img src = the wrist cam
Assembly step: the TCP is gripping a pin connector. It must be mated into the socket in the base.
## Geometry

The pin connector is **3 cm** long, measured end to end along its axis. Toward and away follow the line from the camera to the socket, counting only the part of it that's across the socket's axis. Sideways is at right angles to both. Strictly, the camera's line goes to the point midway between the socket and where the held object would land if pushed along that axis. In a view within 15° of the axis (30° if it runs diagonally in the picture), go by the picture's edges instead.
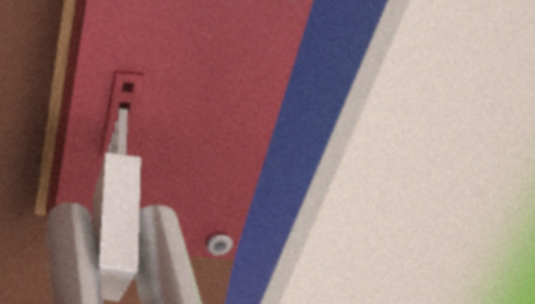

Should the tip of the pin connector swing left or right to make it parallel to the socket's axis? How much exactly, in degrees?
Left, 19°

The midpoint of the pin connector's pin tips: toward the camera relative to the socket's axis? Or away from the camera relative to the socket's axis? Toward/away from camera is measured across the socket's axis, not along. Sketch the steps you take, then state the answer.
Tip at (117, 129), socket at (122, 117)
Gap along the axis ≈ 15.9 mm
Pushed straight in, it lands at (104, 92)
Its miss has a component of 29.4 px toward the camera
Scale that way ≈ 3.81 px/mm
Offset = 29.4 / 3.81 = 7.7 mm
=> Toward

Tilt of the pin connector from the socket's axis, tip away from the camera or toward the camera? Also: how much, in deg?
Toward, 27°

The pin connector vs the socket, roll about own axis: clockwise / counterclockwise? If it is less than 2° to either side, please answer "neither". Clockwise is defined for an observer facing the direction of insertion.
Counterclockwise

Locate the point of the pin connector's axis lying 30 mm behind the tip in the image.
(109, 282)

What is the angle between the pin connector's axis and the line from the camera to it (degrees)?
62°
